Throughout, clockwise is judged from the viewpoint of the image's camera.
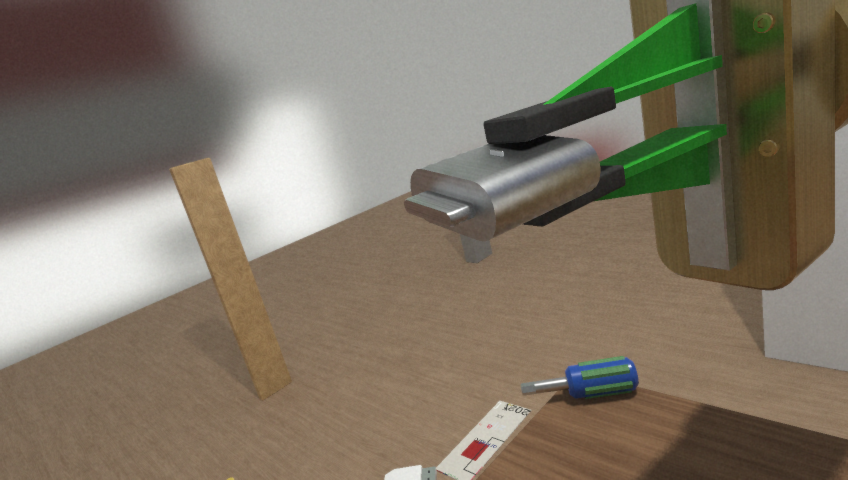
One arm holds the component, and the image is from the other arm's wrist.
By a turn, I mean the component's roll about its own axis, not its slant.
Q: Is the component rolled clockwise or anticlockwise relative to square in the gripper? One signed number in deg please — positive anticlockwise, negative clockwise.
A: -9
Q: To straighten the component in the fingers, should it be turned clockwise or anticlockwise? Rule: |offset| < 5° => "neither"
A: anticlockwise
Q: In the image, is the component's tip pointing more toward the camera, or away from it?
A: toward
